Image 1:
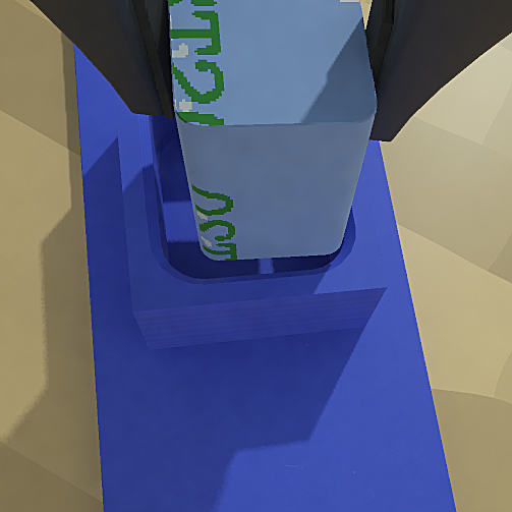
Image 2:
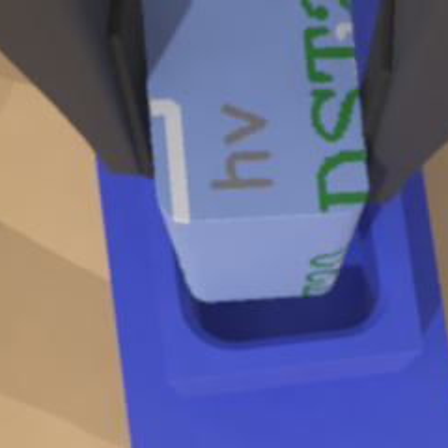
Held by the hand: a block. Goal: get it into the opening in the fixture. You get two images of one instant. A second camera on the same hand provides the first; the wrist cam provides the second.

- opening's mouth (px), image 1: (245, 166)
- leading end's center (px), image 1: (265, 174)
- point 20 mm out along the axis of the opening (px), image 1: (246, 88)
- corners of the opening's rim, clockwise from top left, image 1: (143, 74), (316, 69), (352, 261), (163, 278)
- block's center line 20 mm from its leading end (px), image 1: (266, 96)
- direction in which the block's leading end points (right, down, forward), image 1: [-0.11, 0.29, 0.95]
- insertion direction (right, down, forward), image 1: [-0.14, 0.28, 0.95]
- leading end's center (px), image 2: (255, 200)
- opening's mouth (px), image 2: (276, 214)
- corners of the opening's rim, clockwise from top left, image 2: (164, 107), (353, 89), (387, 321), (195, 345)
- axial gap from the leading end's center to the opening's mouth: 0.7 mm
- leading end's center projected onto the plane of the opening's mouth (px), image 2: (255, 202)
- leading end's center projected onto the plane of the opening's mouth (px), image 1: (265, 176)
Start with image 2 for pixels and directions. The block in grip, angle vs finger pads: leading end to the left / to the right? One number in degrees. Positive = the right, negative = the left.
-0.1
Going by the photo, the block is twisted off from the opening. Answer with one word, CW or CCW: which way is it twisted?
CW
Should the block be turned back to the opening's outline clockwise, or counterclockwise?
counterclockwise
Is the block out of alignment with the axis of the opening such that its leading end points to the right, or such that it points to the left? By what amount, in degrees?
1.6 deg left
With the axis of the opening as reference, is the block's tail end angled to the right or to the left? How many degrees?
1.6 deg right
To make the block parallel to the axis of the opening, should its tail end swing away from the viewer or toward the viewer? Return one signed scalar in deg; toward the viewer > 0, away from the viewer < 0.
-1.0
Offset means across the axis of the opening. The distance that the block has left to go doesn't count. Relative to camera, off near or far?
Far
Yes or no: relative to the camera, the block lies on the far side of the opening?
Yes
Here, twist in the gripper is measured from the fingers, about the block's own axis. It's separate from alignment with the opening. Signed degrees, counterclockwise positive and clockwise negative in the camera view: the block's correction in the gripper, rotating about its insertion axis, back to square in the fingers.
-9.4°
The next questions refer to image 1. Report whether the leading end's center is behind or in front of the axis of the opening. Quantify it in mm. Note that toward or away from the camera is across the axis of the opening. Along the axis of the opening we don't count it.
1.9 mm in front
